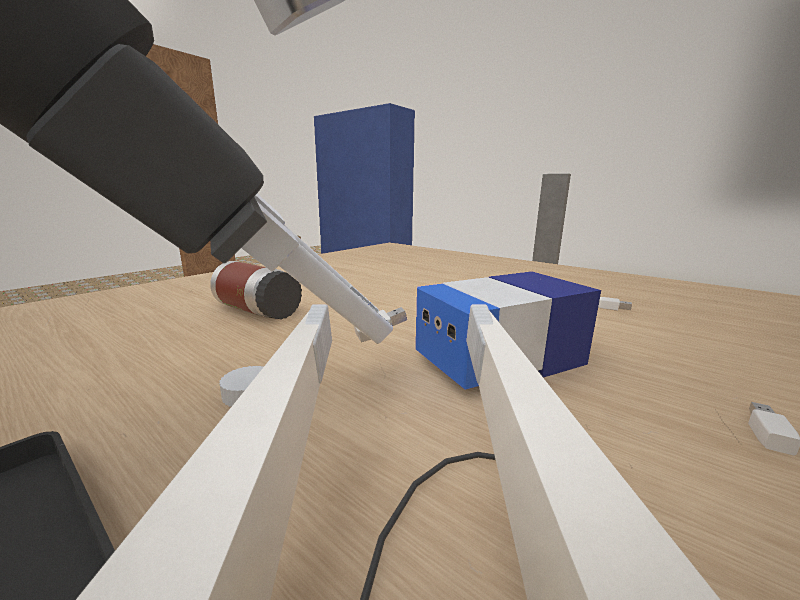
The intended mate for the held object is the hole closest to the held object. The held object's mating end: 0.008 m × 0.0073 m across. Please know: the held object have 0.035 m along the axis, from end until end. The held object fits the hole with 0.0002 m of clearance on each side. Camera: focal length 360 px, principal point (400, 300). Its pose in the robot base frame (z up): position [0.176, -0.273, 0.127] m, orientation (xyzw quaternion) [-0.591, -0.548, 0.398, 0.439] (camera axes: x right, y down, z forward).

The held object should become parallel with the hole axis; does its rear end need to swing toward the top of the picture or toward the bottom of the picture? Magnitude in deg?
13 degrees up
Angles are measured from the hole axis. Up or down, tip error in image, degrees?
Up 13°
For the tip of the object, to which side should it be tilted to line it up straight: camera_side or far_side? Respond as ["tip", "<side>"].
["tip", "far_side"]
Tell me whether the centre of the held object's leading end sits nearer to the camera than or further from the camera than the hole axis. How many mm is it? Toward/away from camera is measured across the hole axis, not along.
1.8 mm nearer
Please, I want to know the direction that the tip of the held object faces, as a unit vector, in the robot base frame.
[-0.29, 0.92, 0.27]
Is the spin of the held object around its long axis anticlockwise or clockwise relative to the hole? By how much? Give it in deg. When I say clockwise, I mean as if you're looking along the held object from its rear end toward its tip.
Unclear from this view: somewhere between 40 degrees clockwise and 0 degrees. I'd look again from closer, or from another side.
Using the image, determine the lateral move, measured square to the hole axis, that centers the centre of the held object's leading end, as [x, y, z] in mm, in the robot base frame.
[-0.1, 0.0, -4.5]
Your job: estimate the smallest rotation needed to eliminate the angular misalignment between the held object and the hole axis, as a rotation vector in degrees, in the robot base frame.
[-15, -6, 4]
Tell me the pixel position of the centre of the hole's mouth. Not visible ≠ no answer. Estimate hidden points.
(425, 315)
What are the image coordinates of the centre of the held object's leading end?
(404, 313)
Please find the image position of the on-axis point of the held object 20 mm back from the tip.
(377, 324)
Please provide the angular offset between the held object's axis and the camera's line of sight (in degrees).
74
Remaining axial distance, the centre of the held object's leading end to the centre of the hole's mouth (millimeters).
17.5 mm
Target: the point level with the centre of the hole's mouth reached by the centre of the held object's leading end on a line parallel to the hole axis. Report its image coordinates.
(426, 309)
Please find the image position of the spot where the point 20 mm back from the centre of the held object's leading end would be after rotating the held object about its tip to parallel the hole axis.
(377, 317)
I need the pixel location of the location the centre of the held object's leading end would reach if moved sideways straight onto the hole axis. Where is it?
(403, 319)
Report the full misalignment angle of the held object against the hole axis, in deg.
16
